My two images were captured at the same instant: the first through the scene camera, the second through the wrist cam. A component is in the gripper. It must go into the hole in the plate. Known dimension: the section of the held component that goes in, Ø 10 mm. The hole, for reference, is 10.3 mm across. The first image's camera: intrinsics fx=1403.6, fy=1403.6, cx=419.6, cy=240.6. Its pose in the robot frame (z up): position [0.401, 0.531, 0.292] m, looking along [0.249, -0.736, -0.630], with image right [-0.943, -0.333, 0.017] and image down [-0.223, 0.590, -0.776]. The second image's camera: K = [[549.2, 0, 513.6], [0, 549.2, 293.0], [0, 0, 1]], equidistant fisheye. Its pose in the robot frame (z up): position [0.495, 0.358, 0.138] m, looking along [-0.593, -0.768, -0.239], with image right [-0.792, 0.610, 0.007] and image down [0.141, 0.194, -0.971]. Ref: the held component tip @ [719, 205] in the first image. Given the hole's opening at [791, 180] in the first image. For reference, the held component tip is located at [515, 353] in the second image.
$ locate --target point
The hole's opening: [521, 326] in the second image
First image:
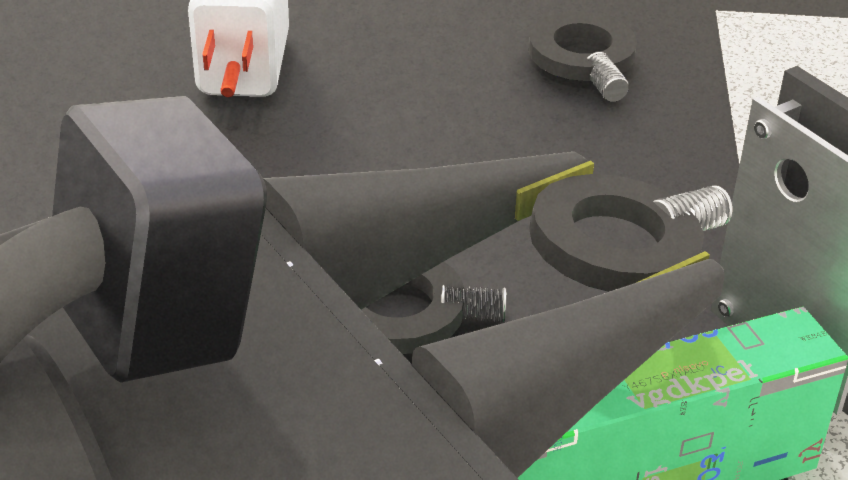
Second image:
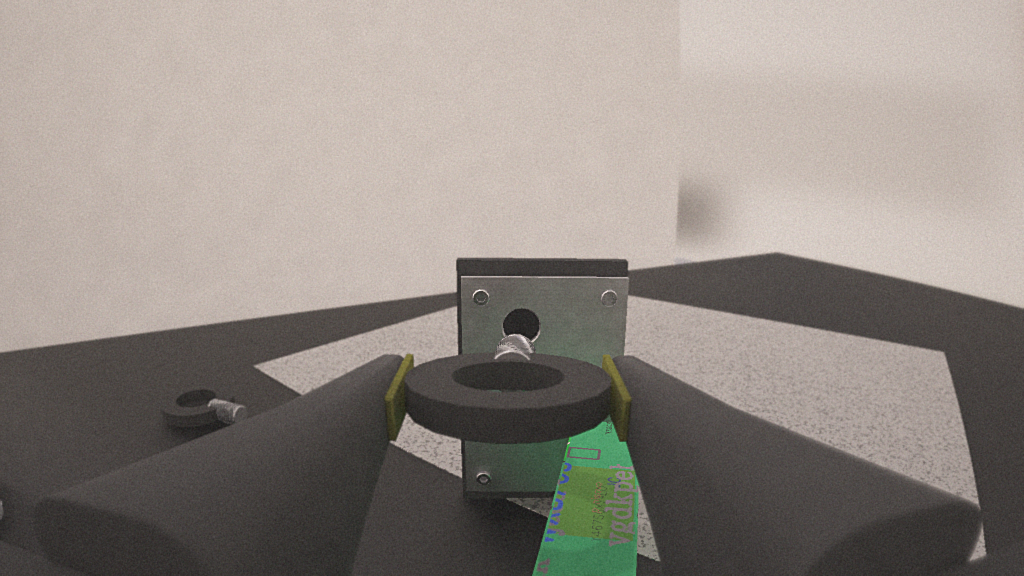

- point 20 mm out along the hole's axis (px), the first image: [730, 207]
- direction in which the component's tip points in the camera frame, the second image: [0.05, -0.12, 0.99]

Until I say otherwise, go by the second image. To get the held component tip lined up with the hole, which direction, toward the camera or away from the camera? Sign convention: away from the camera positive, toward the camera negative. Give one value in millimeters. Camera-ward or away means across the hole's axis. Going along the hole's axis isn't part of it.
+0.2
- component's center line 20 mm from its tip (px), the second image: [511, 375]
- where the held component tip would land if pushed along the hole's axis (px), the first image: [786, 176]
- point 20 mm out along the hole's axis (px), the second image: [523, 351]
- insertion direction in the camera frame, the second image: [-0.01, -0.24, 0.97]

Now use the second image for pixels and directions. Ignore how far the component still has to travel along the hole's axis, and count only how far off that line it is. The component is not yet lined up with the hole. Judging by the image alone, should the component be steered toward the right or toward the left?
Toward the right

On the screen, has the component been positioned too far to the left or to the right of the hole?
It has been positioned too far to the left.

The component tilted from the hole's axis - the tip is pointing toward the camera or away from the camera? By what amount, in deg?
away, 7°

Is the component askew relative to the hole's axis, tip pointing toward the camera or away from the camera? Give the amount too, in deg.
away, 7°

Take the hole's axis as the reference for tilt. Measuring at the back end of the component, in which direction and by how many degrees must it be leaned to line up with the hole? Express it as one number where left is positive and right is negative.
-3°

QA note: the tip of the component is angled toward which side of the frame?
Right
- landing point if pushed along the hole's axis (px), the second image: [514, 326]
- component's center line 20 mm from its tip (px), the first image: [652, 222]
